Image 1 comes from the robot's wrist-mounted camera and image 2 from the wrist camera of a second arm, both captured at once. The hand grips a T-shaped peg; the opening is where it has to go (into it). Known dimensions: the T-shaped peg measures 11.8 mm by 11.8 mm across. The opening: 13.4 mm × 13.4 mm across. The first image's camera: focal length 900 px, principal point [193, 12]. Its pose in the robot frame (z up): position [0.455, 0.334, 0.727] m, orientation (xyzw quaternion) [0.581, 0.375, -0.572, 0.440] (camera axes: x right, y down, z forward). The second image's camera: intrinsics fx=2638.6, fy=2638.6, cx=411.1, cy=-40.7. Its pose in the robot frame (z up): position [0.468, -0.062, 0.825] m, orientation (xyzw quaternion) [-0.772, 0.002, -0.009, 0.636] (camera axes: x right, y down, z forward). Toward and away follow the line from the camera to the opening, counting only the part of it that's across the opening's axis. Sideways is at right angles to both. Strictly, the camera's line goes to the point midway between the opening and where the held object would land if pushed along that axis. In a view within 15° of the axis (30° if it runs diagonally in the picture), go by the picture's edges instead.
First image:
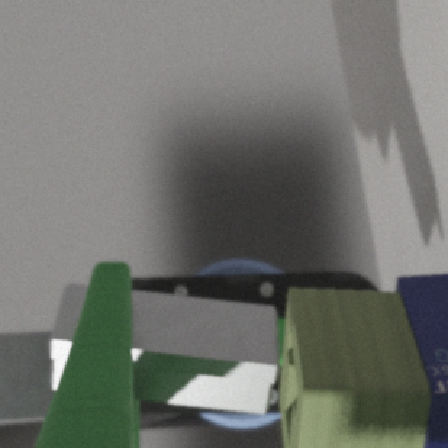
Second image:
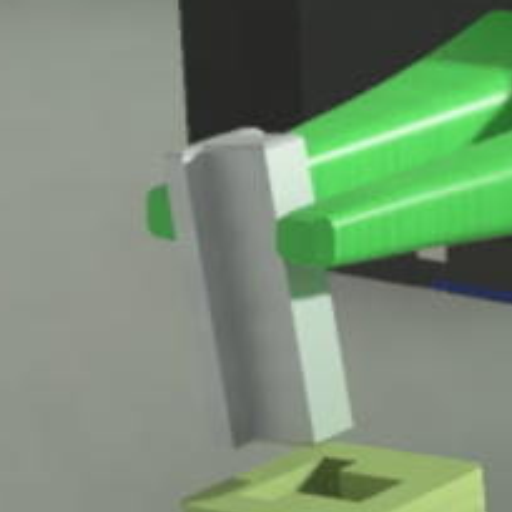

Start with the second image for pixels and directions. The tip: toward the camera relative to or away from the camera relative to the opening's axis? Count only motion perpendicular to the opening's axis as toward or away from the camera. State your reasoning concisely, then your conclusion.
The second image: tip at [293, 437], opening at [331, 483]
The first image: tip at [273, 367], opening at [290, 393]
Let g be the gap along the axis, d the offset away from the second image's camera, and s the offset to the right in the second image
s ≈ -3.4 mm
In the second image it looks 5.0 mm out along the axis: 0.95 g + 0.3 d = 5.0
In the first image it looks 2.4 mm out along the axis: 0.99 g - 0.11 d = 2.4
Solving: g = 3.2 mm, d = 6.7 mm
Answer: Away
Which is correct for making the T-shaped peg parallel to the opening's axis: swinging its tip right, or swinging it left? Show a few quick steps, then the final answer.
Tip at [293, 437]
30 mm back along its center line: [244, 152]
If it were straight, that would be at [265, 150]
The difference has a component of 21.2 px left
At about 9.86 px/mm, that's 21.2 / 9.86 = 2.2 mm
Its back end leans asin(2.2 / 30) = 4° that way, so its tip points right
Answer: Left
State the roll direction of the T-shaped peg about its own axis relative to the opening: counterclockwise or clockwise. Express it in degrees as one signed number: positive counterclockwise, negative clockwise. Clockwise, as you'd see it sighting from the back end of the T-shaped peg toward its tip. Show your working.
Across its tip, its midline runs from [257, 453] to [328, 421]
Matched to the opening, that would run from [259, 453] to [326, 421]
So it's rolled about 3° clockwise
Answer: -3
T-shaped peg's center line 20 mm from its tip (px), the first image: [134, 351]
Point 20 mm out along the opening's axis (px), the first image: [155, 388]
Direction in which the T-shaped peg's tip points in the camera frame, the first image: [0.99, 0.11, 0.00]
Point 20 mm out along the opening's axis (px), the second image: [312, 289]
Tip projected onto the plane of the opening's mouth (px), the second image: [296, 466]
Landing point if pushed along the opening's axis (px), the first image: [295, 368]
